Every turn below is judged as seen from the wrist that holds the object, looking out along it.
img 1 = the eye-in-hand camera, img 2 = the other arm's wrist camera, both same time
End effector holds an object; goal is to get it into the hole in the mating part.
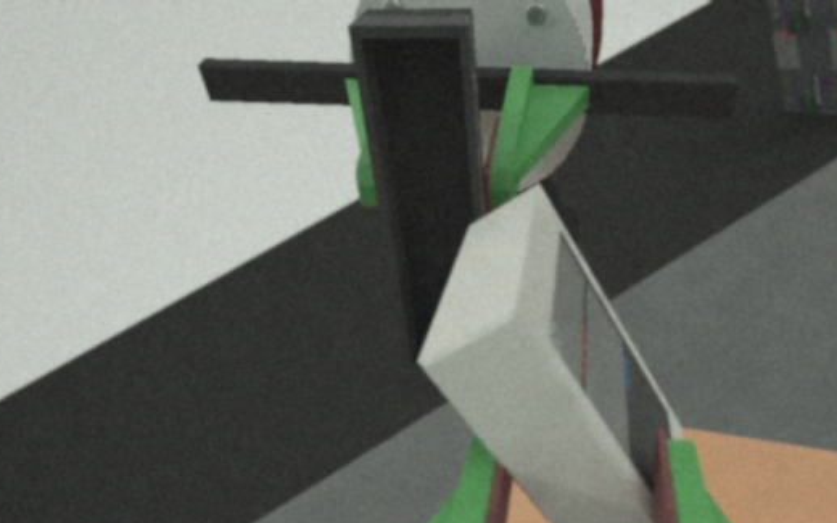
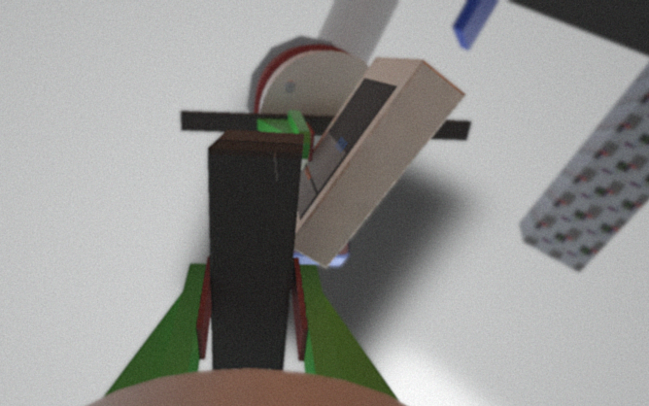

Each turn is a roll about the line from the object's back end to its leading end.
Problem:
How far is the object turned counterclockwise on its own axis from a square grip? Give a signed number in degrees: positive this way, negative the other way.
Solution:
+30
